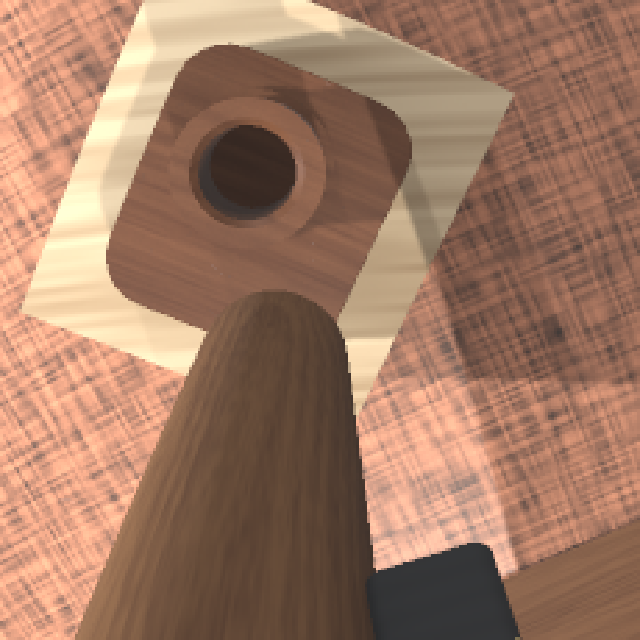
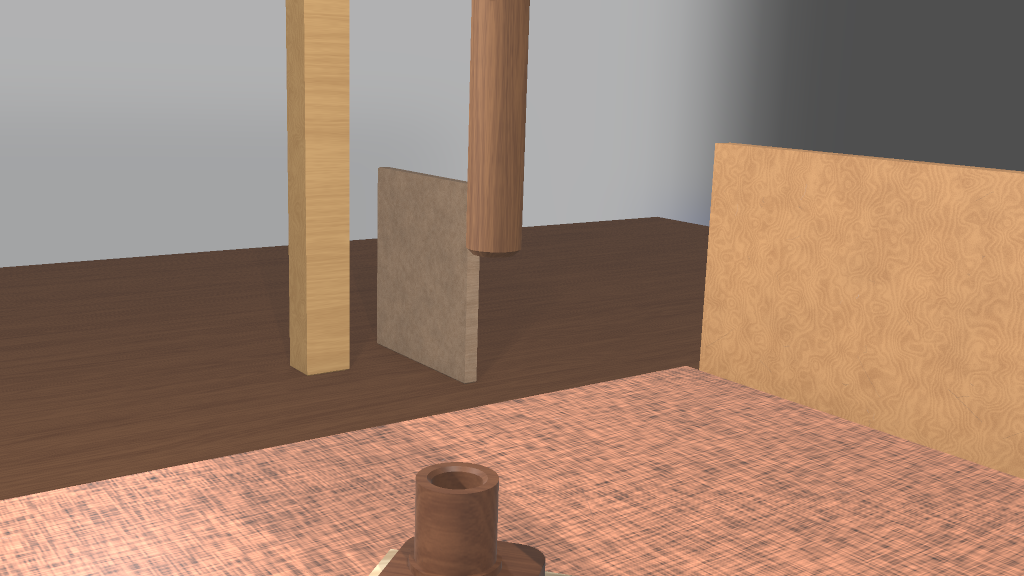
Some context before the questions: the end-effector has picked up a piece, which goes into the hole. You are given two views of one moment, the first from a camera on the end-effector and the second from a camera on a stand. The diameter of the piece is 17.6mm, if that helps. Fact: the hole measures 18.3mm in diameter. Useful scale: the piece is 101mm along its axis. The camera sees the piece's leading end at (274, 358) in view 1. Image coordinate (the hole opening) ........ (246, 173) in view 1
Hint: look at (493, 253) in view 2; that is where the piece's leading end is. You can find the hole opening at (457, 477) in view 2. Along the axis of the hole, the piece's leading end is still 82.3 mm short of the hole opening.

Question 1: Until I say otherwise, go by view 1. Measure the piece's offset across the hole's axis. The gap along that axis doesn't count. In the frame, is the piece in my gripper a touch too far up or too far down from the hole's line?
down
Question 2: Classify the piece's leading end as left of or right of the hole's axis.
Right
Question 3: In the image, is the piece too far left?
No
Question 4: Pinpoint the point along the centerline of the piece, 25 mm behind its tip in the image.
(266, 410)
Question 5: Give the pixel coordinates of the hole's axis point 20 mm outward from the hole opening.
(240, 179)
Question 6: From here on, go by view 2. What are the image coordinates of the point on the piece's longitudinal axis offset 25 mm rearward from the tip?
(495, 174)
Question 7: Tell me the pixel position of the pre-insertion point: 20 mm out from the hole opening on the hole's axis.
(458, 422)
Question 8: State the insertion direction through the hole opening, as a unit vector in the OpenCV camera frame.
[-0.03, 0.98, 0.20]
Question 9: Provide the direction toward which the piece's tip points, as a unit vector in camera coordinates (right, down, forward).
[-0.03, 0.98, 0.20]
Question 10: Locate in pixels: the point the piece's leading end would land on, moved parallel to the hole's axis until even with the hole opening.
(486, 497)
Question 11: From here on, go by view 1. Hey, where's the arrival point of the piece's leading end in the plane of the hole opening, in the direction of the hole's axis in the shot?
(288, 267)
